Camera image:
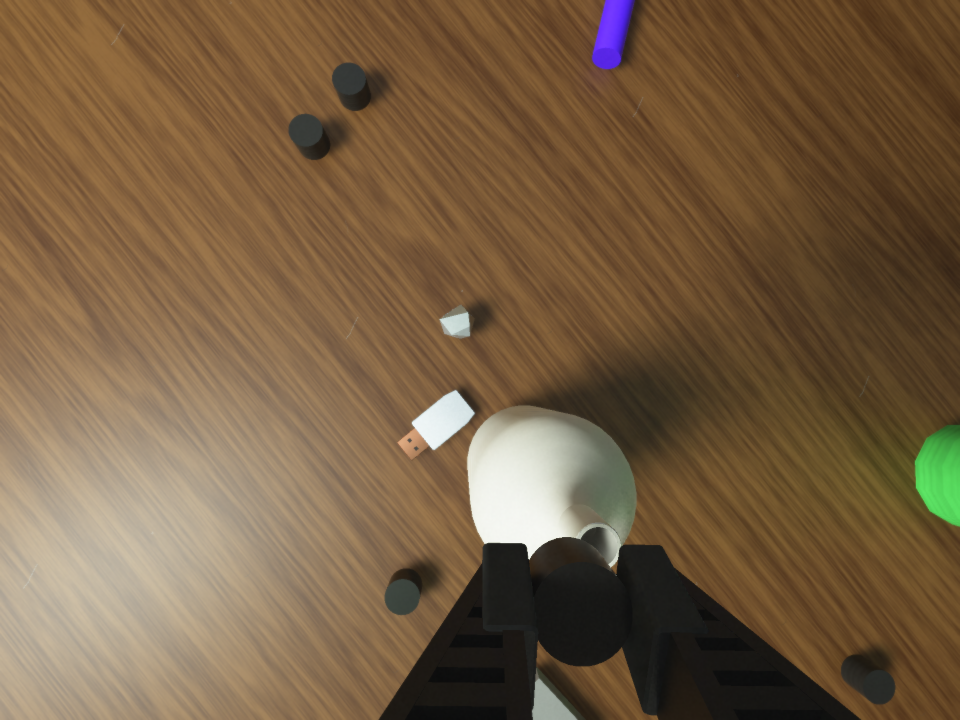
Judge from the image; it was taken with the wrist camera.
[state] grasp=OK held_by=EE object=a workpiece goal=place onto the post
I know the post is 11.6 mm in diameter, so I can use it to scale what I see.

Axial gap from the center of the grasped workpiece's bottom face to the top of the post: 21 mm
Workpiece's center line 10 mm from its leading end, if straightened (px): (579, 603)
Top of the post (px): (598, 547)
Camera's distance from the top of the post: 12.5 cm
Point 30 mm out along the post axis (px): (647, 603)
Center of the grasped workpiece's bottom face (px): (566, 580)
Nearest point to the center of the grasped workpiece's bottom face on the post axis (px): (628, 581)
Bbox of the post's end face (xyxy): [574, 522, 621, 571]
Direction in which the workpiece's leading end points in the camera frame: [-0.01, 0.06, 1.00]
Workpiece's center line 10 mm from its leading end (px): (576, 602)
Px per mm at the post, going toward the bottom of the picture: 4.2
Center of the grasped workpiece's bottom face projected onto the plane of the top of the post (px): (547, 546)
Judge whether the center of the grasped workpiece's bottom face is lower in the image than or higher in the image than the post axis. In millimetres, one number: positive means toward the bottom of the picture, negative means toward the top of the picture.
0
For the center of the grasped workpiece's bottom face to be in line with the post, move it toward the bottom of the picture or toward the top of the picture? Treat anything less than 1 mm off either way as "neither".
neither
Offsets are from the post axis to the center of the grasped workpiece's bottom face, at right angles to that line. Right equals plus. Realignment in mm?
12 mm
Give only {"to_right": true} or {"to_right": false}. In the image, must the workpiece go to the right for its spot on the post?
{"to_right": true}
